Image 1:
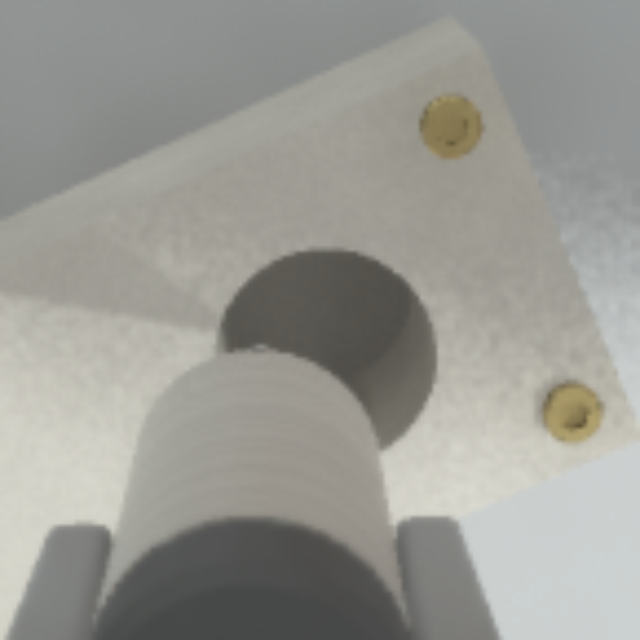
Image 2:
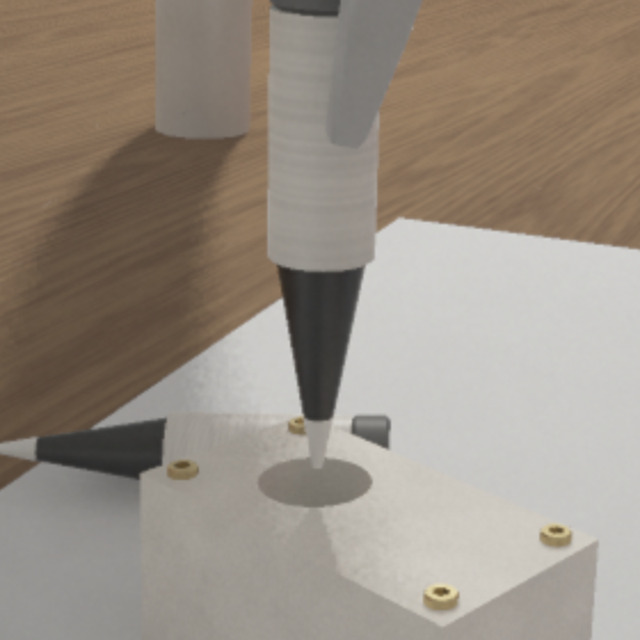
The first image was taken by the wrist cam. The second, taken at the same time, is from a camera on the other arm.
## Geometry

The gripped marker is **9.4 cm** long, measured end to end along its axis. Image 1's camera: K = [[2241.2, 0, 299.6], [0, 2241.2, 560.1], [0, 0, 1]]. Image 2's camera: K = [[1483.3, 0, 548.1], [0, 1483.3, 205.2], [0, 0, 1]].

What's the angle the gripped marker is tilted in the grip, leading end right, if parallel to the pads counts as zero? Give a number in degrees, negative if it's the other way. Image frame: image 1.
0
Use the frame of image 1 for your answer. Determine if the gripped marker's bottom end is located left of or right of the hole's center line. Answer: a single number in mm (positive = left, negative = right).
+6
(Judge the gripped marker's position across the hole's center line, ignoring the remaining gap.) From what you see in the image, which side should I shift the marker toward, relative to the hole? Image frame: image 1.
The right
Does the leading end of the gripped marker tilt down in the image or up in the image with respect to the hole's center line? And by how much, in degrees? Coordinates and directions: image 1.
0°
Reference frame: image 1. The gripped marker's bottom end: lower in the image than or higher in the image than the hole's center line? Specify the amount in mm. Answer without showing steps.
Higher, 2 mm
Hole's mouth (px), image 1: (325, 359)
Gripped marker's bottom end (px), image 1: (260, 355)
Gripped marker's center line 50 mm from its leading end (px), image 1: (256, 504)
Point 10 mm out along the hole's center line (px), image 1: (328, 383)
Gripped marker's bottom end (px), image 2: (317, 466)
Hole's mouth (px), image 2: (315, 481)
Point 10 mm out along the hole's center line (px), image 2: (316, 432)
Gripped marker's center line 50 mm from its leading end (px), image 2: (322, 204)
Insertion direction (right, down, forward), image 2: [-0.06, 0.96, 0.26]
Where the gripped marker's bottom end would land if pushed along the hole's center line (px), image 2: (316, 496)
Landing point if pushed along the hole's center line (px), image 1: (261, 341)
